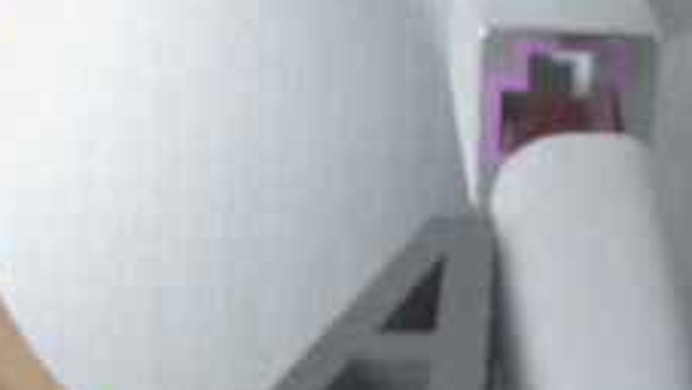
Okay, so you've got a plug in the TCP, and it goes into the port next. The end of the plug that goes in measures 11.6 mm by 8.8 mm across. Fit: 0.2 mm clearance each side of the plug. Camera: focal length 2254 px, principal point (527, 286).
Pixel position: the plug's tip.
(573, 145)
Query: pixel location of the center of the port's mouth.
(566, 121)
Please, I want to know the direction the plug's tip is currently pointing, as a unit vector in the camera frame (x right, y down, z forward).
[-0.04, -0.48, 0.88]
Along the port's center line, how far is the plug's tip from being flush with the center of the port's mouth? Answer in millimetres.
6.0 mm
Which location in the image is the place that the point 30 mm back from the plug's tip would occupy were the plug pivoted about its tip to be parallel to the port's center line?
(617, 285)
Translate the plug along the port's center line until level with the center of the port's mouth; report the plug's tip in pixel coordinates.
(566, 121)
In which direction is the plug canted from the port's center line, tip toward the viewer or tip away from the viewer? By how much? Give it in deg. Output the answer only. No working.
Toward, 5°
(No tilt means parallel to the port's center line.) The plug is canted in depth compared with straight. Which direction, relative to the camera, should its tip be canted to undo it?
Away from the camera
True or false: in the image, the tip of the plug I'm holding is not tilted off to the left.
True
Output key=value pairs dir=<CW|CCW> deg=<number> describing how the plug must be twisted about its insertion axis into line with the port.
dir=CW deg=4
